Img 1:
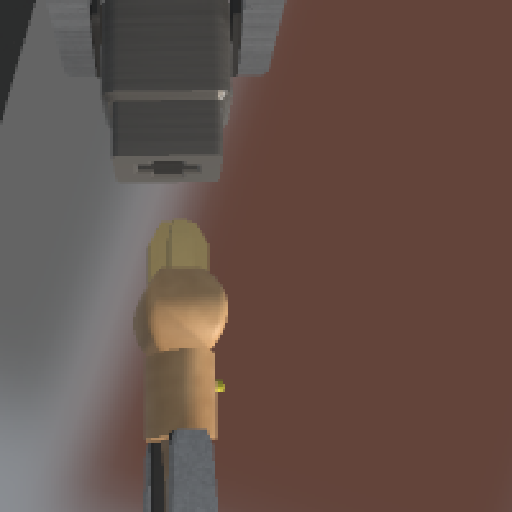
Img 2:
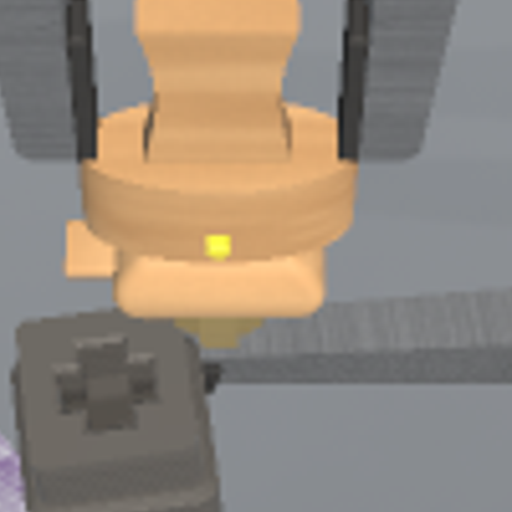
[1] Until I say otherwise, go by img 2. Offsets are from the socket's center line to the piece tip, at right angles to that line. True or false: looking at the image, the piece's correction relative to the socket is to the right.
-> False

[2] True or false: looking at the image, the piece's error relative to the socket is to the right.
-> True

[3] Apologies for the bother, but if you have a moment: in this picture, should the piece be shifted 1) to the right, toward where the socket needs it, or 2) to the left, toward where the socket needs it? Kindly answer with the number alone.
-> 2

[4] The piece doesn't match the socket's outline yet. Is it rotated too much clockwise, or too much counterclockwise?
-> It's rotated too much clockwise.

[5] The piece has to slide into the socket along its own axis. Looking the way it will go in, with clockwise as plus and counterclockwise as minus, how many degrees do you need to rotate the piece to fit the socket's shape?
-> -8°

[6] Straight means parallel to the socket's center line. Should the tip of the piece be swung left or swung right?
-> It should be swung right.

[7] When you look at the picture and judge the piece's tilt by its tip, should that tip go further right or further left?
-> The tip should go further right.
